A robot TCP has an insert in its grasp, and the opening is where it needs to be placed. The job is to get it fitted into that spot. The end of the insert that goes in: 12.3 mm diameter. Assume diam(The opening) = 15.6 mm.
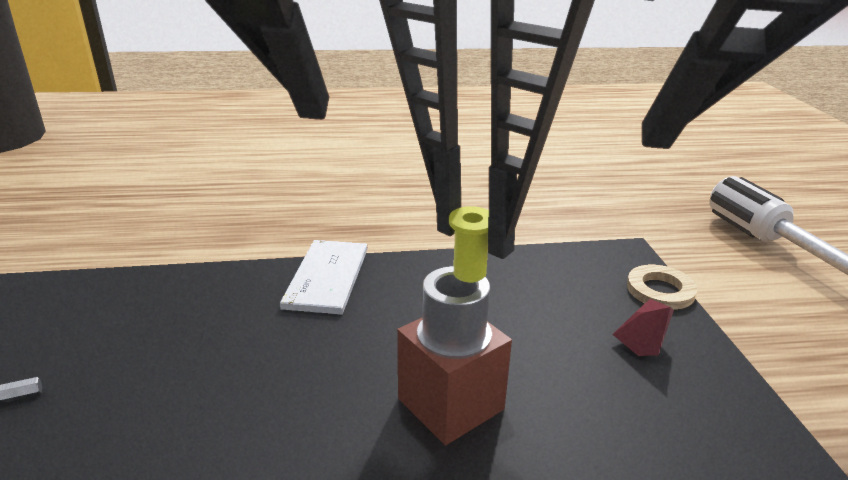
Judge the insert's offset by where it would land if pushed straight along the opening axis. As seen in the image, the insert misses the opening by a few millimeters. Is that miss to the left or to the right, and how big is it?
To the right, 4.7 mm

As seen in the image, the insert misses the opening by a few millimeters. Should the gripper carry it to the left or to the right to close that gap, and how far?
To the left, 4.7 mm
